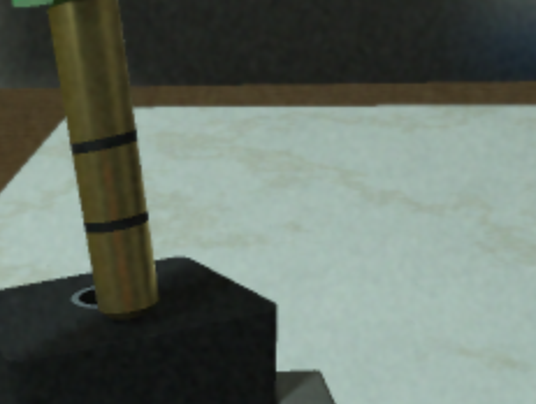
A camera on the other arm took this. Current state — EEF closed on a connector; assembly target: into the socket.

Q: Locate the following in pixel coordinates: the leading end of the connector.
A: (130, 312)

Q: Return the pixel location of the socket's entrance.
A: (108, 295)

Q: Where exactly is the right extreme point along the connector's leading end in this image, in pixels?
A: (151, 309)

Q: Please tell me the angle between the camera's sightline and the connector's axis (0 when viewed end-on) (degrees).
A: 75.0

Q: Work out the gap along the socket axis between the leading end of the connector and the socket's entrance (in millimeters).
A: 1.1

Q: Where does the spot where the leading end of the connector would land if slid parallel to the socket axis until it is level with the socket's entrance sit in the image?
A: (130, 322)

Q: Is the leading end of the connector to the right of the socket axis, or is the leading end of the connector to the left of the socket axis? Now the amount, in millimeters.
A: 2.2 mm right

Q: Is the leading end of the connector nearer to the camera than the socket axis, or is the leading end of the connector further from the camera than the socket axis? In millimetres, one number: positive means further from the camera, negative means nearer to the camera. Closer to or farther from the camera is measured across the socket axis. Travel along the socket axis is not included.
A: -9.6

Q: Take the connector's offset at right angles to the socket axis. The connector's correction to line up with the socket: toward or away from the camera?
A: Away

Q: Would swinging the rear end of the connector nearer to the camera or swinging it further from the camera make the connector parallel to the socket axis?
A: Nearer

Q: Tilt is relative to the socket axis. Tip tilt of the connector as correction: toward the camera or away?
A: As correction, the tip should be tilted 4.0° away from the camera.

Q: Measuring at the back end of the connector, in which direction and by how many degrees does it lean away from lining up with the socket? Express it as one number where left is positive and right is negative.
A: +5.3°

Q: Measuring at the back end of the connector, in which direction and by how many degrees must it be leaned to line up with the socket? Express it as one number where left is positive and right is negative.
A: -5.3°
